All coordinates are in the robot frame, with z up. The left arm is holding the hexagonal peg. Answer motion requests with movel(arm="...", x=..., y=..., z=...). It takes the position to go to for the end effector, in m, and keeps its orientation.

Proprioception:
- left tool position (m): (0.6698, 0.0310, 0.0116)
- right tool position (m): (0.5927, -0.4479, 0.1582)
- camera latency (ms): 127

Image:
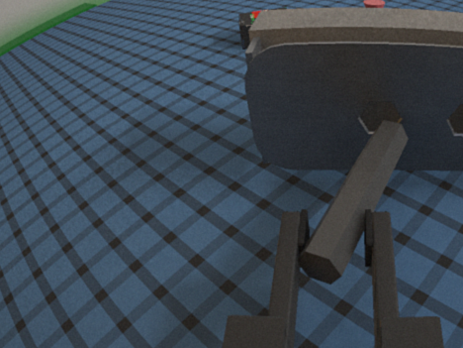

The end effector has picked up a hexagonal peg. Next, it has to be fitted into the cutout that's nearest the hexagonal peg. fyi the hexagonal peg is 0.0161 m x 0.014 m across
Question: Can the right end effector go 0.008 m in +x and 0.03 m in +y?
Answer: movel(arm="right", x=0.6007, y=-0.4179, z=0.1582)
